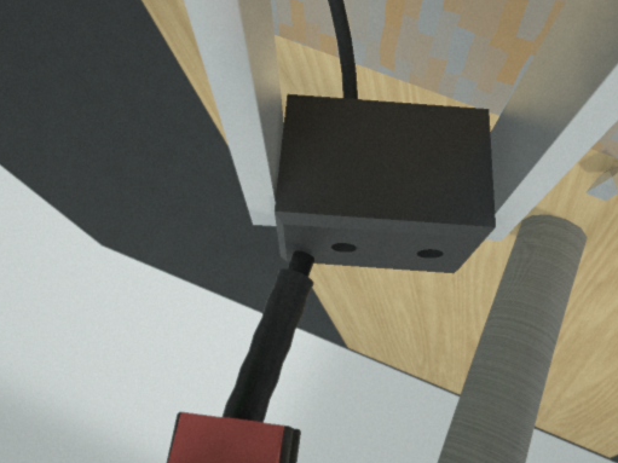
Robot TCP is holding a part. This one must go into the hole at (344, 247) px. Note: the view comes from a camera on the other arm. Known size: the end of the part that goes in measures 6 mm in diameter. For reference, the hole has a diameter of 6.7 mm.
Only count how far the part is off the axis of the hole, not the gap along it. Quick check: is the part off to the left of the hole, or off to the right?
It's off to the left.
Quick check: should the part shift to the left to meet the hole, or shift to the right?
It should shift to the right.
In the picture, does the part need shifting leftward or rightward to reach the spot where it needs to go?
It needs shifting rightward.
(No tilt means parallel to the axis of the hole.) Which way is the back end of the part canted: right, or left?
It's canted left.
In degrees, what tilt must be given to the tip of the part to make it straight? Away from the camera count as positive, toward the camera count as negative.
-2°
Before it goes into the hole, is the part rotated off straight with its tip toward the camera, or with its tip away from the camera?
It's rotated with its tip away from the camera.
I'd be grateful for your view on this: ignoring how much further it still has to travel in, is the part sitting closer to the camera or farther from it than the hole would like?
farther
